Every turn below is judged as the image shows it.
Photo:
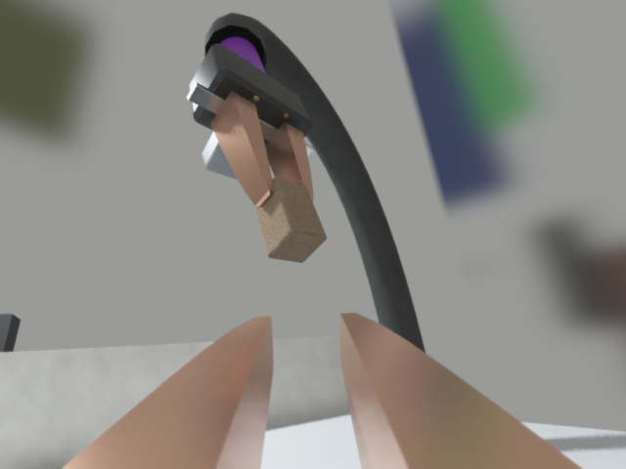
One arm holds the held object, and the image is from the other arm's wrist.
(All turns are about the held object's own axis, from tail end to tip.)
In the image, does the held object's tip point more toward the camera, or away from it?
toward
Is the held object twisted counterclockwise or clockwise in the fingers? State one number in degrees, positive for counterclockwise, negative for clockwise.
4
